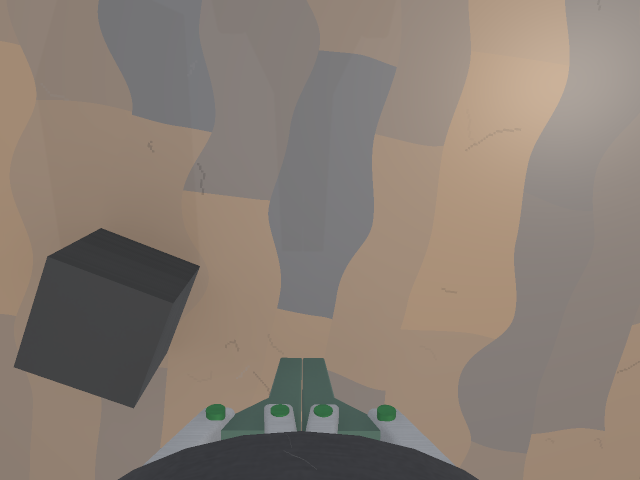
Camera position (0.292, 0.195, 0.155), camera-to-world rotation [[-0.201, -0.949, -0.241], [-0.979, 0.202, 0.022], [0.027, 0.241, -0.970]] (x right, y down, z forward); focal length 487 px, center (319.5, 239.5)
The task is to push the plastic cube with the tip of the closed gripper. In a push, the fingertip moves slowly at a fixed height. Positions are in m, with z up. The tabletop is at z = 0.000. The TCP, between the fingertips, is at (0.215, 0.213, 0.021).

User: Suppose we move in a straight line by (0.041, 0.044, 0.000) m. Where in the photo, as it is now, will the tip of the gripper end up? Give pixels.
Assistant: (123, 292)

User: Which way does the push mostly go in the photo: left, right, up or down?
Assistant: left

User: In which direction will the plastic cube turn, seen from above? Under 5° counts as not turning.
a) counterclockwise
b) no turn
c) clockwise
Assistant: a
